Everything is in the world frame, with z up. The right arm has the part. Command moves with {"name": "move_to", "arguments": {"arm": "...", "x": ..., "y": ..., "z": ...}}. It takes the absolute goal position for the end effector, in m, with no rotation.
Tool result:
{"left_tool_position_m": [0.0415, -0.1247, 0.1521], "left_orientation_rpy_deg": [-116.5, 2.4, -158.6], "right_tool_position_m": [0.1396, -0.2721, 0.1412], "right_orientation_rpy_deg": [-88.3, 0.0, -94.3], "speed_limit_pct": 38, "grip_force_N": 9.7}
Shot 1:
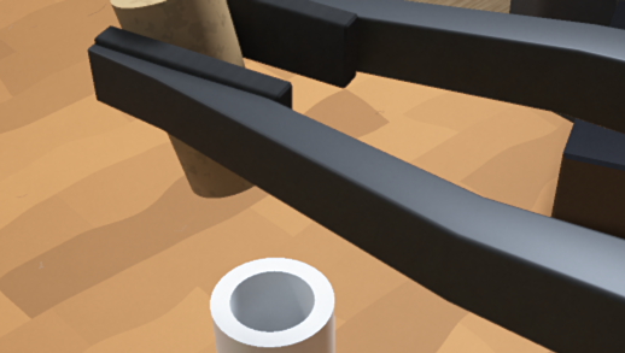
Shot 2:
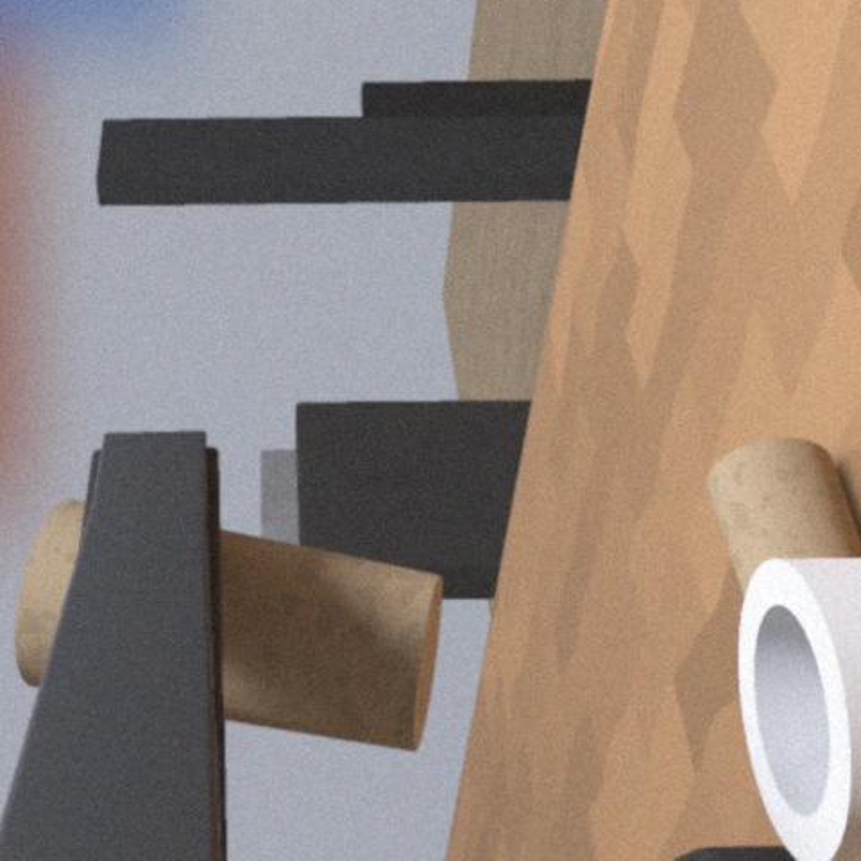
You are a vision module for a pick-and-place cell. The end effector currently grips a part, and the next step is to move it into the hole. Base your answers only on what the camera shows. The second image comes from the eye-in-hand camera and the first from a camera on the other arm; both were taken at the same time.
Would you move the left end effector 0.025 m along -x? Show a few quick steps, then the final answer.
Now at [0.0415, -0.1247, 0.1521]
Move by [-0.0250, 0.0000, 0.0000]
x: 0.0415 - 0.0250 = 0.0165
y: -0.1247 + 0.0000 = -0.1247
z: 0.1521 + 0.0000 = 0.1521
Answer: {"name": "move_to", "arguments": {"arm": "left", "x": 0.0165, "y": -0.1247, "z": 0.1521}}
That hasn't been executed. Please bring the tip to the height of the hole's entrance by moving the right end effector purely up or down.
{"name": "move_to", "arguments": {"arm": "right", "x": 0.1396, "y": -0.2721, "z": 0.1035}}
